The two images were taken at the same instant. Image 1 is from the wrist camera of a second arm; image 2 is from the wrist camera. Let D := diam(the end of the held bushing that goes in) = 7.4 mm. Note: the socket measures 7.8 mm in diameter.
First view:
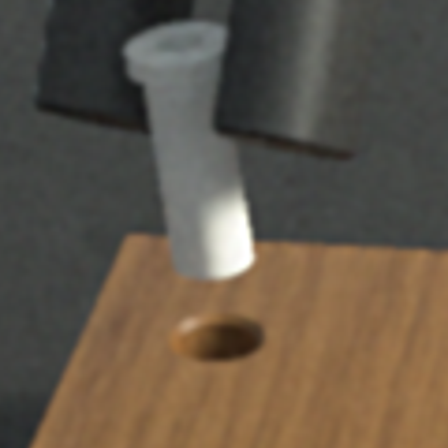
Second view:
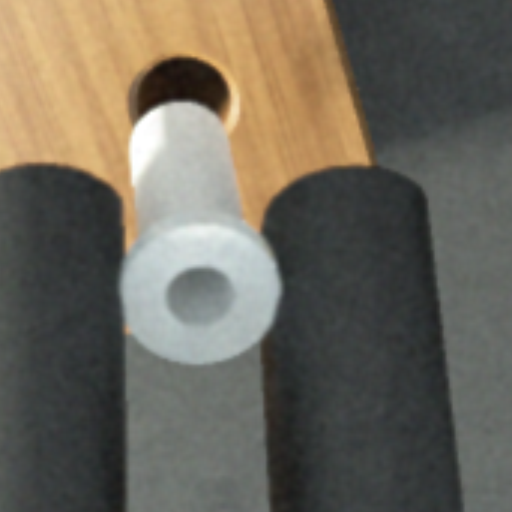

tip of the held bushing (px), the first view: [212, 260]
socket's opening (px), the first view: [217, 337]
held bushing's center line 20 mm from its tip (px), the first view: [182, 66]
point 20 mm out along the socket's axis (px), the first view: [205, 150]
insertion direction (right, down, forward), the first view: [0.11, 0.91, 0.39]
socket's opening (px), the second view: [183, 105]
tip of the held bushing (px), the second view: [180, 148]
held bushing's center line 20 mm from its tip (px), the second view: [197, 279]
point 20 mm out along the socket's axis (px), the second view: [173, 219]
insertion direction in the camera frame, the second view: [0.09, -0.55, 0.83]
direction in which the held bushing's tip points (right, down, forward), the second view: [0.00, -0.55, 0.84]
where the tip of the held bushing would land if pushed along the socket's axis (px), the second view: [183, 104]
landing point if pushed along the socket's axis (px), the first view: [217, 337]

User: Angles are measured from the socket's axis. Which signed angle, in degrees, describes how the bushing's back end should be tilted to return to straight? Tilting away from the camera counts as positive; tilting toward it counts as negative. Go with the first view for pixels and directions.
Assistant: -2.7°

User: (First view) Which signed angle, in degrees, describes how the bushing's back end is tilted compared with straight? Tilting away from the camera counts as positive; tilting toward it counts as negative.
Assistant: +2.7°

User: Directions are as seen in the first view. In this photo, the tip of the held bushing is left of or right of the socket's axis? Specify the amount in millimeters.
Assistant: 0.0 mm

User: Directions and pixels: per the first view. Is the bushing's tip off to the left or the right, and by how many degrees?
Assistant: The right, 4.4°

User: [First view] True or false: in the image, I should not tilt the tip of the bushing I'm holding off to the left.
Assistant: False
